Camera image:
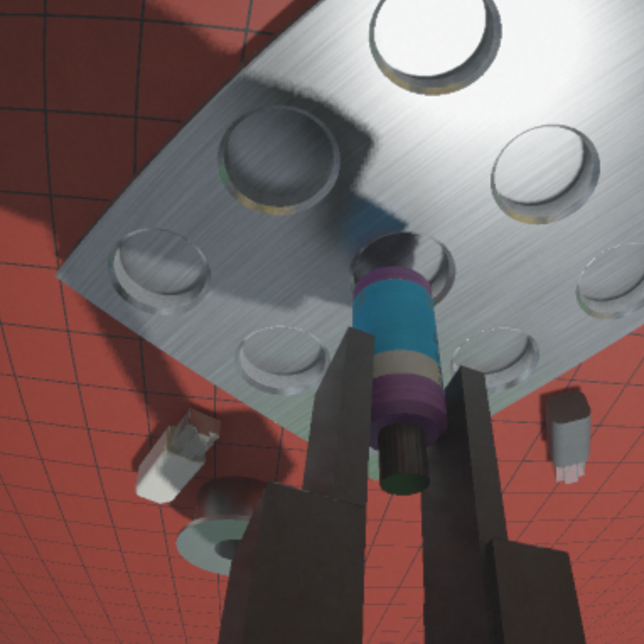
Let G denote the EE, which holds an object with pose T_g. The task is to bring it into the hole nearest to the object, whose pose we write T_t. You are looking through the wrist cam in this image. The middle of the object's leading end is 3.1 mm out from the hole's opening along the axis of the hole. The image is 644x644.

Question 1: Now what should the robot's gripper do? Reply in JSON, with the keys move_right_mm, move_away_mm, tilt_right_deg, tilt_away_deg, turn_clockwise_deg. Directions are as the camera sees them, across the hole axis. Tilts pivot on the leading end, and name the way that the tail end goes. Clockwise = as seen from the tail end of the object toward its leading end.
{"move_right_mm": 3.2, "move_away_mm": -1.5, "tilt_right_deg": 3, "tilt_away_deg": -5, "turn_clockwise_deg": 0}
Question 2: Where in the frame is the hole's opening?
(402,276)
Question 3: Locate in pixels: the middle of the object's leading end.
(392,290)
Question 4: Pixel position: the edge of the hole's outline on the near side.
(396,236)
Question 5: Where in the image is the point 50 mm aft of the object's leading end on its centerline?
(403,458)
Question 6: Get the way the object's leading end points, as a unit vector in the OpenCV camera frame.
[-0.09, -0.74, 0.67]
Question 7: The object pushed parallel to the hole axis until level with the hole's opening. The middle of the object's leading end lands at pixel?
(391,282)
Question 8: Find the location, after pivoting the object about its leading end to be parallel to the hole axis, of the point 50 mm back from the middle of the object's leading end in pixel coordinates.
(415,445)
